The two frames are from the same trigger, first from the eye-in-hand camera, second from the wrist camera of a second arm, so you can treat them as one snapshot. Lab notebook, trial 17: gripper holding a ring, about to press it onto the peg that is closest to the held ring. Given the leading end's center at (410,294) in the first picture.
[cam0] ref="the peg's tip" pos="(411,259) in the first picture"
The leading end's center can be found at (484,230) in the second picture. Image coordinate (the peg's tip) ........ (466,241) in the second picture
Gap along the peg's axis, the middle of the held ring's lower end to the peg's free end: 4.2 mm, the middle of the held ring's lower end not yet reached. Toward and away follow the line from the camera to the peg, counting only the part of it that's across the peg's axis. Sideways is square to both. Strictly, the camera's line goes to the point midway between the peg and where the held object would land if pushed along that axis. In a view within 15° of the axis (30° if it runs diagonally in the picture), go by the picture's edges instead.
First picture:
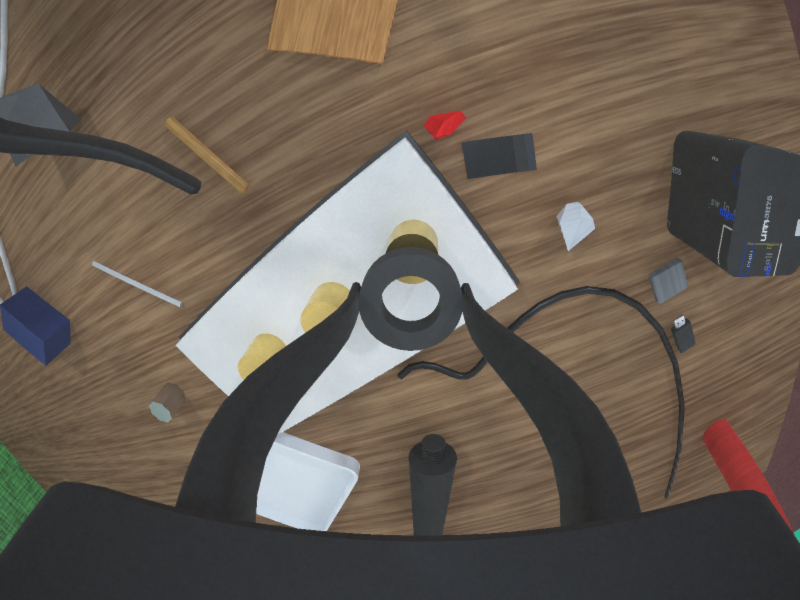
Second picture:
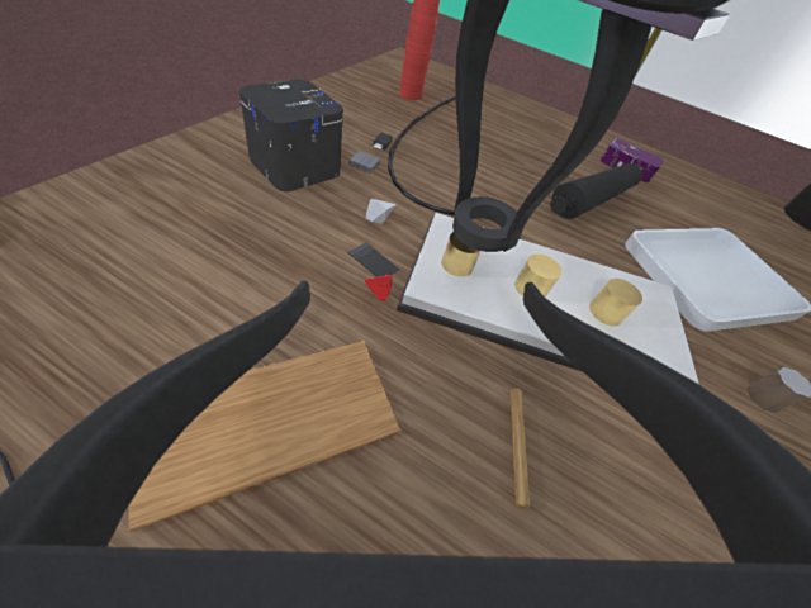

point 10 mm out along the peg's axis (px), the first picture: (410,268)
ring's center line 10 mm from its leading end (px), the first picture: (410,304)
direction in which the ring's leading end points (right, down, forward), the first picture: [0.03, -0.39, 0.92]
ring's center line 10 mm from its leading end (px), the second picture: (488,217)
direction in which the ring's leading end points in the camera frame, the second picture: [-0.08, 0.64, 0.77]
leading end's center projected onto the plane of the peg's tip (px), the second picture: (482,235)
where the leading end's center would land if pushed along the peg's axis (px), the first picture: (411,290)
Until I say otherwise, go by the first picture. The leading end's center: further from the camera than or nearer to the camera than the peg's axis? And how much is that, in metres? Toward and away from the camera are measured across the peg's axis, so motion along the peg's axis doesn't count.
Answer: 0.014 m further
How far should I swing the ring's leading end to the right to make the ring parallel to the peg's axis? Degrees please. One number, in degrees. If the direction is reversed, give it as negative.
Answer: 2
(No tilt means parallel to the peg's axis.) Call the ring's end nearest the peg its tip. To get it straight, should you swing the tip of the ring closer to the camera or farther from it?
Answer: closer
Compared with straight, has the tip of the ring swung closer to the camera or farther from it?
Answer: farther
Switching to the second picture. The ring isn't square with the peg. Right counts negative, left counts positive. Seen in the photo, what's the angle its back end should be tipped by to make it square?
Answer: -4°
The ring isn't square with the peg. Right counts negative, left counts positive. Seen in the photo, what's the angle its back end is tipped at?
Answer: 4°
